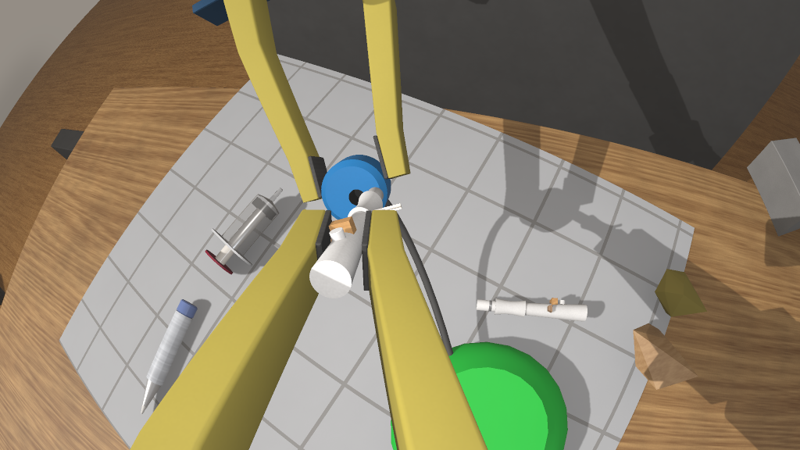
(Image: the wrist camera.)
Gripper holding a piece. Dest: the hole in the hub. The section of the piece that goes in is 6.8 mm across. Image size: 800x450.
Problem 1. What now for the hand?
Tilt the piece's back end 3 deg toward the top of the picture, pivoting on its tip. Move the piece 8.0 mm to the left and 1.5 mm toward the bottom of the picture. Then push it straight in.
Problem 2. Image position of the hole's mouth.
(356, 197)
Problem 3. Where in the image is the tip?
(375, 194)
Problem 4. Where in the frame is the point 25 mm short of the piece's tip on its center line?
(364, 216)
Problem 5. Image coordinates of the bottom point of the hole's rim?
(357, 205)
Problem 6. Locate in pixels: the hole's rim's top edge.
(356, 189)
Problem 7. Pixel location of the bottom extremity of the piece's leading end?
(375, 202)
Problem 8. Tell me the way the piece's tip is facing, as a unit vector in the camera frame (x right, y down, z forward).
[0.10, -0.37, 0.92]
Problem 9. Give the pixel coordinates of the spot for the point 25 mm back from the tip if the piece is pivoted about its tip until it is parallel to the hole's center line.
(364, 212)
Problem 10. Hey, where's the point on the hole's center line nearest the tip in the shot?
(356, 197)
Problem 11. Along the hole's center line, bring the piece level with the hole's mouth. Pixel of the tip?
(375, 194)
